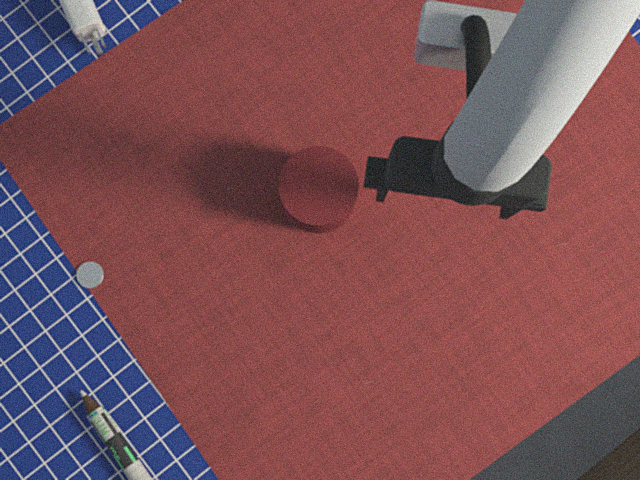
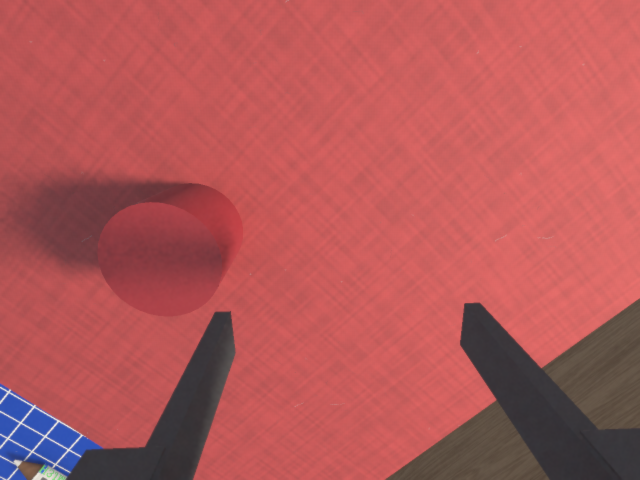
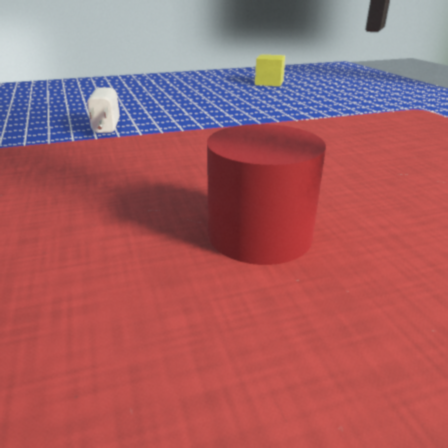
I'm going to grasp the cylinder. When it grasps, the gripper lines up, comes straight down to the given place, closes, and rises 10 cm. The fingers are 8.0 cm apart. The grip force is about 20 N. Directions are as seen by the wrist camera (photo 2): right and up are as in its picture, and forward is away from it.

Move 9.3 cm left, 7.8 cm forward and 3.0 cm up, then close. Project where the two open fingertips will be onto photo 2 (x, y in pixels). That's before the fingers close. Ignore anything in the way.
(103, 243) and (243, 238)

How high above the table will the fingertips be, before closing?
2.3 cm

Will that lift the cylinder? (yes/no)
yes
